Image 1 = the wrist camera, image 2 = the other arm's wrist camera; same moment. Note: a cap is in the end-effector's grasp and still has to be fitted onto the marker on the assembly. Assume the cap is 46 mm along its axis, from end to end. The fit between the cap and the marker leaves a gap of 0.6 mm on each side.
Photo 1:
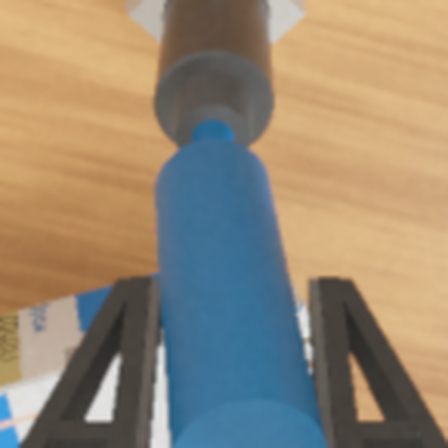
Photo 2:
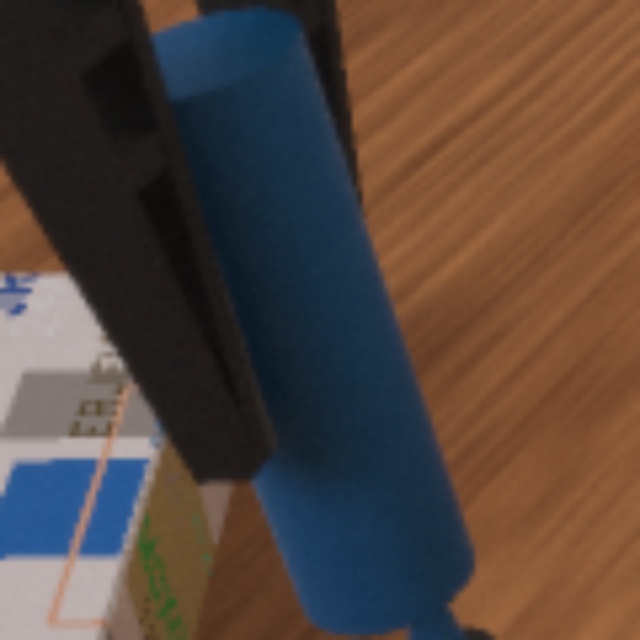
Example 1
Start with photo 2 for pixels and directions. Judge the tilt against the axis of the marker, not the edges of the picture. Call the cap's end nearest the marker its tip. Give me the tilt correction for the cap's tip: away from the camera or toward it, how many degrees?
Toward the camera, 5°

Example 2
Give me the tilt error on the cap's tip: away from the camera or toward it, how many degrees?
Away from the camera, 5°

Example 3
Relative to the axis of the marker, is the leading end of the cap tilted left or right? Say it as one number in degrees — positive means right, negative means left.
3

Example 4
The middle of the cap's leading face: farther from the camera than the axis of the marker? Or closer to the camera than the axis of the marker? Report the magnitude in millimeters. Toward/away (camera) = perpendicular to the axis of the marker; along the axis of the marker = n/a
farther, 1 mm

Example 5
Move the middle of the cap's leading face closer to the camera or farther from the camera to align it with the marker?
closer

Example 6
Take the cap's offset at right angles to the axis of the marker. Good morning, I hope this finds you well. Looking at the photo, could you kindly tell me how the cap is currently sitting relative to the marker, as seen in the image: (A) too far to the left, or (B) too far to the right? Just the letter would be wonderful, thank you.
A

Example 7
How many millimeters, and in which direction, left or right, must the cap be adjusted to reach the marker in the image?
2 mm, right

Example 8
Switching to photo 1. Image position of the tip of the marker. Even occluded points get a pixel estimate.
(212, 161)

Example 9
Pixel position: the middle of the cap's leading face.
(212, 188)

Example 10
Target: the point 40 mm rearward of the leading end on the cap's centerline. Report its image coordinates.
(243, 417)

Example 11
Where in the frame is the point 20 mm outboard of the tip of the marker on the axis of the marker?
(209, 256)

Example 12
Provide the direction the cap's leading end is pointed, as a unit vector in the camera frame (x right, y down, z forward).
[-0.09, -0.37, 0.92]

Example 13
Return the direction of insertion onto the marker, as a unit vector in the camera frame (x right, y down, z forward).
[0.00, -0.37, 0.93]

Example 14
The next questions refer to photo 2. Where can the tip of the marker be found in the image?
(425, 604)

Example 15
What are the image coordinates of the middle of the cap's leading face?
(389, 581)

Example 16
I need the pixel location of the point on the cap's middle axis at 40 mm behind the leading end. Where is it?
(224, 130)

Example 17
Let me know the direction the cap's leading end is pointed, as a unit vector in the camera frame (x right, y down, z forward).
[0.20, 0.78, 0.59]

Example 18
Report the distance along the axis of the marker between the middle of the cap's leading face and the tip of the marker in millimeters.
2 mm

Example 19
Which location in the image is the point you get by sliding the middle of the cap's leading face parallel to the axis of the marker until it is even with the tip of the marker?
(397, 605)

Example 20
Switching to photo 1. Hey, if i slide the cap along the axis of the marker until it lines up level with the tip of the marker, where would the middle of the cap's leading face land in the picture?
(212, 178)

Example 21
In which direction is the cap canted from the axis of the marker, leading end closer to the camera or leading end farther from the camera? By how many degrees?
0°

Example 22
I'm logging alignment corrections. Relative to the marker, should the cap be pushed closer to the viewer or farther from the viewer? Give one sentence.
It should be pushed closer to the viewer.
